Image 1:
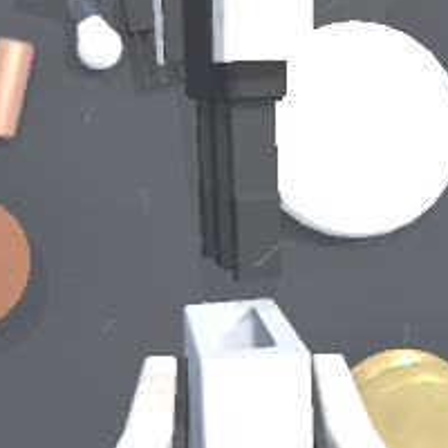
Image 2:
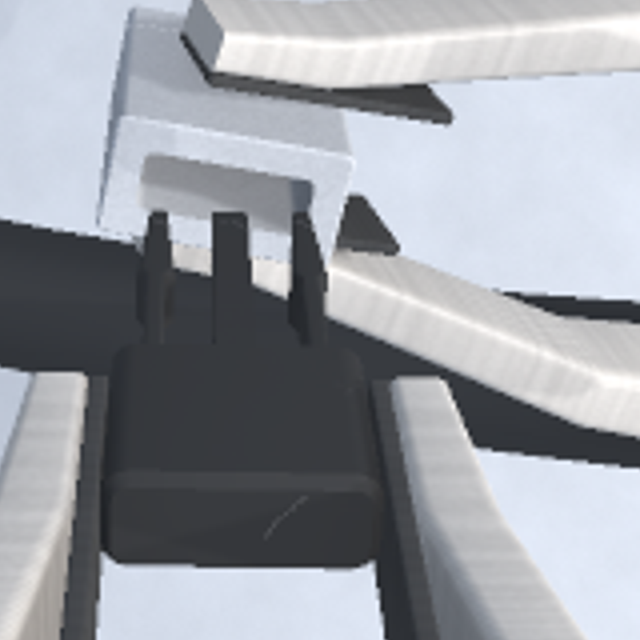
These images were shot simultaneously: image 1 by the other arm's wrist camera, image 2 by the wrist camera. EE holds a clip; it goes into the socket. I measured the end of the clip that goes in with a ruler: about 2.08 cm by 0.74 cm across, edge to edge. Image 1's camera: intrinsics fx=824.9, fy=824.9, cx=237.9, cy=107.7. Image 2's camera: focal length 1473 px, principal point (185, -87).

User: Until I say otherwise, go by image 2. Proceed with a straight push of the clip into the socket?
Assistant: Not yet. Roll the clip 10 degrees clockwise, as seen from its tail end. Then slide it straight in.

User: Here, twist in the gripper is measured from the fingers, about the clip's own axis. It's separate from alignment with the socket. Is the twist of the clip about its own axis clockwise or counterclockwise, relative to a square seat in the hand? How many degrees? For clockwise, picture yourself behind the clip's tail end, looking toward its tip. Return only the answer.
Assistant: 0 degrees
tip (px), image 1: (239, 265)
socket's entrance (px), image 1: (240, 326)
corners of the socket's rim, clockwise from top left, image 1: (208, 309), (253, 306), (278, 346), (225, 351)
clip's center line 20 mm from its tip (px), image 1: (235, 142)
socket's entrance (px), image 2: (225, 194)
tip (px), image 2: (229, 238)
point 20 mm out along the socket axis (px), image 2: (228, 287)
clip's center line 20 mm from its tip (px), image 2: (233, 341)
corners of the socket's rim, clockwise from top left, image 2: (145, 151), (316, 181), (302, 237), (133, 208)
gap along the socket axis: 10 mm
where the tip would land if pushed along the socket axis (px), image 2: (227, 193)
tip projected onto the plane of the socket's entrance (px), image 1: (242, 327)
